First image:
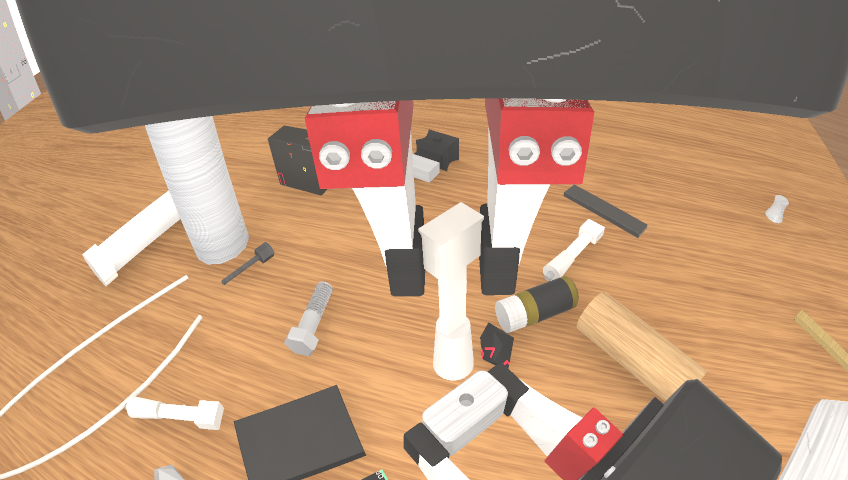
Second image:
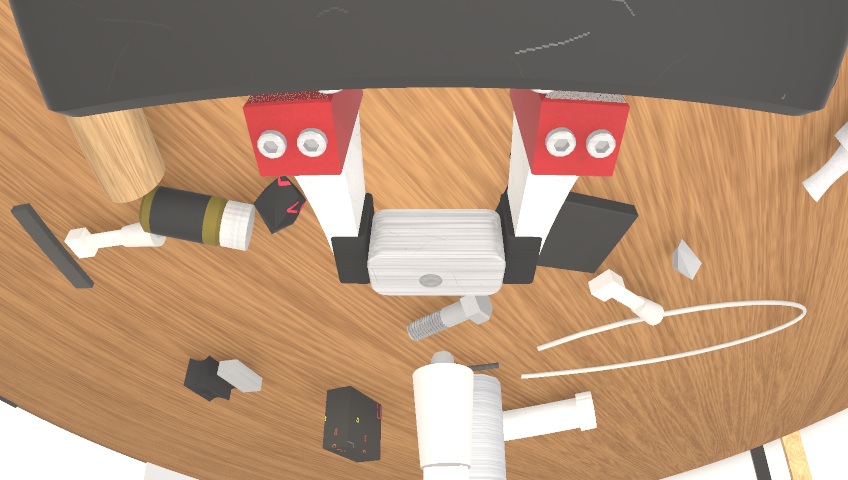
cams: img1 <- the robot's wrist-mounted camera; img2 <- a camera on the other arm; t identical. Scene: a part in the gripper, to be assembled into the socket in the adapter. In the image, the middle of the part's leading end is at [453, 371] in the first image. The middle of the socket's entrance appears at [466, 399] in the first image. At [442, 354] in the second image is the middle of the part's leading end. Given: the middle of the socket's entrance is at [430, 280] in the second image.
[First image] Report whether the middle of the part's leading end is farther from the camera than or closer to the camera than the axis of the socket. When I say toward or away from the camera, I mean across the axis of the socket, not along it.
farther

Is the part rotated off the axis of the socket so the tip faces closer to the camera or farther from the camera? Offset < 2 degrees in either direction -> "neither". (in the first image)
neither

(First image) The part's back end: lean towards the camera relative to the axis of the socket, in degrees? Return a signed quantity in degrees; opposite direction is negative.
0

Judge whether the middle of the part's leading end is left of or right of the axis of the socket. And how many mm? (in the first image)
left, 6 mm

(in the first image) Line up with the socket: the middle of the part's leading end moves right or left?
right
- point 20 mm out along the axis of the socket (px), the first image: [469, 373]
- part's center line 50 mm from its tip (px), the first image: [452, 278]
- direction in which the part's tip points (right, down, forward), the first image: [0.05, 0.74, 0.67]
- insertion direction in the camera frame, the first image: [0.02, 0.74, 0.67]
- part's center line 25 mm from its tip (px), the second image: [445, 454]
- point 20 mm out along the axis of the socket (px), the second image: [429, 350]
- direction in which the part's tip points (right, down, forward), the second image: [-0.01, -0.77, 0.64]
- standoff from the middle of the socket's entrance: 19 mm
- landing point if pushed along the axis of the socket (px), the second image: [442, 292]
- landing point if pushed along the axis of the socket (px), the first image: [452, 395]
